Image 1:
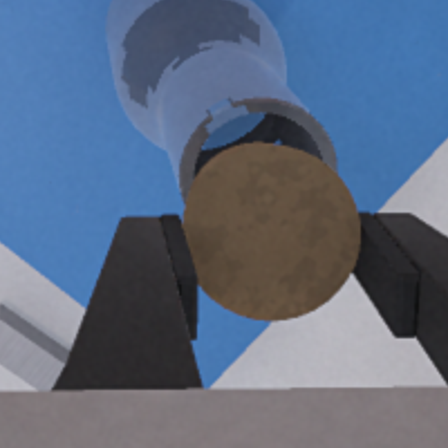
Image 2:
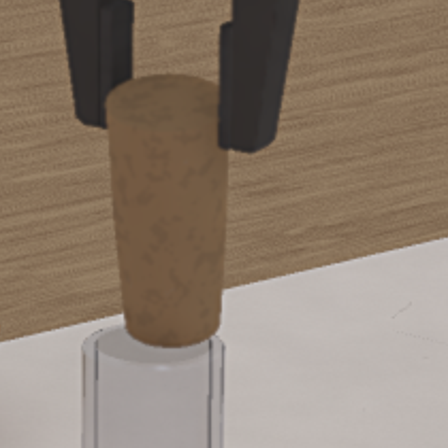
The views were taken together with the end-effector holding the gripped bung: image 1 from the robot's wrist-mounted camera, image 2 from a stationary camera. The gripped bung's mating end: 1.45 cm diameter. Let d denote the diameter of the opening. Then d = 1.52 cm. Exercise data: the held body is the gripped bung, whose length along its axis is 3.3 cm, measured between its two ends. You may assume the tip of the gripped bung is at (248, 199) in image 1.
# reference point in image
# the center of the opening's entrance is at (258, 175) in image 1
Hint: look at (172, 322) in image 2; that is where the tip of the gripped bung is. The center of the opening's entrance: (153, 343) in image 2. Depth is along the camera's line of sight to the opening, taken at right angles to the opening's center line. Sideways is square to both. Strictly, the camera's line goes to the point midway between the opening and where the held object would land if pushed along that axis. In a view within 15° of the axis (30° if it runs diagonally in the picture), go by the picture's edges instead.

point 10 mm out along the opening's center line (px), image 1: (273, 201)
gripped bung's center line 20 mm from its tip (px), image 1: (260, 218)
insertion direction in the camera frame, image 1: [0.02, -0.26, 0.97]
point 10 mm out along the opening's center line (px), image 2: (154, 270)
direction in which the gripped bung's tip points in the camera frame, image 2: [0.00, 0.87, 0.49]
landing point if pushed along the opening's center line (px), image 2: (172, 341)
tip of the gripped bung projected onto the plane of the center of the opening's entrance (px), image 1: (244, 192)

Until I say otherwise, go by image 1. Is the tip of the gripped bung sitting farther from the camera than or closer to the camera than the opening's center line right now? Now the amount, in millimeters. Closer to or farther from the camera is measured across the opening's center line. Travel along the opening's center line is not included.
1.1 mm farther

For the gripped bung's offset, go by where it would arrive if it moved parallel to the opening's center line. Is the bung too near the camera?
No

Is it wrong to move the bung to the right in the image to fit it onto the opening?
No

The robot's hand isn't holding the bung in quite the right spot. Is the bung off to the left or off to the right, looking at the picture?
It's off to the left.

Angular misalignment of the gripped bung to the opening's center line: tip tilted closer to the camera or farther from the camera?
farther
